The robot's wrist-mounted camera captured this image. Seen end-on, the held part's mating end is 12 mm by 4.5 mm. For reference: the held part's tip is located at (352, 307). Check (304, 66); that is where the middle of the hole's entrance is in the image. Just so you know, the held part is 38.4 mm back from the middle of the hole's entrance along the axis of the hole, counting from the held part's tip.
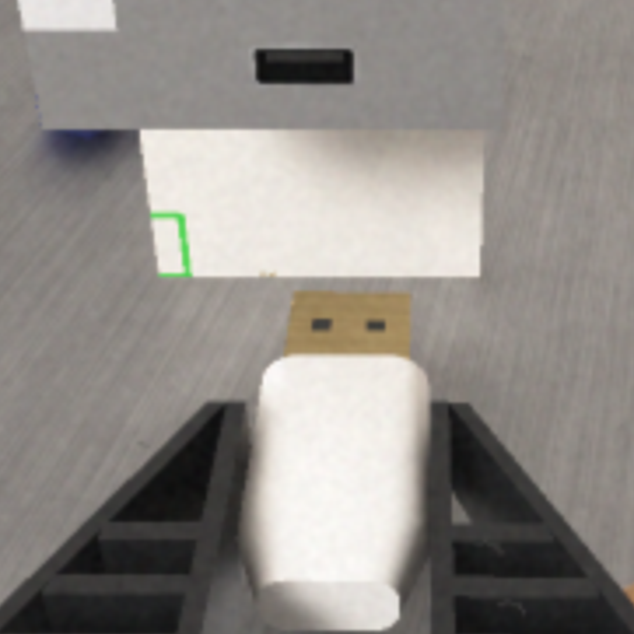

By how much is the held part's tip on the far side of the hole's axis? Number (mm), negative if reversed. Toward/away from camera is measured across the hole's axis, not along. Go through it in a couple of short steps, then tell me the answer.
Tip at (352, 307), hole at (304, 66)
Gap along the axis ≈ 38.4 mm
Pushed straight in, it lands at (367, 123)
Its miss has a component of 47.9 px away from the camera
Scale that way ≈ 6.92 px/mm
Offset = 47.9 / 6.92 = 6.9 mm
Answer: 6.9
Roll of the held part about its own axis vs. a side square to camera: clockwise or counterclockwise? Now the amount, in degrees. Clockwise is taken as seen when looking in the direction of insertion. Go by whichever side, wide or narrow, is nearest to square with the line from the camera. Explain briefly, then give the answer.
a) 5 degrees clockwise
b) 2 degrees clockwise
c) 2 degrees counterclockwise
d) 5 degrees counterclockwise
Across its tip, its midline runs from (293, 307) to (410, 307)
Square to the camera, that would run from (293, 303) to (410, 312)
So it's rolled about 5° counterclockwise
Answer: d
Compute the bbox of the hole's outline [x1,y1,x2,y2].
[253, 48, 354, 83]
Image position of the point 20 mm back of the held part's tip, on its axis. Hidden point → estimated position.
(341, 447)
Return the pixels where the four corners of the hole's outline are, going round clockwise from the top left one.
(253, 48), (353, 49), (354, 83), (256, 83)
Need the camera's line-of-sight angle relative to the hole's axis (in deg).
27
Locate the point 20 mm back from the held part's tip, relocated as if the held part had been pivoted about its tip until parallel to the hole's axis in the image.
(341, 447)
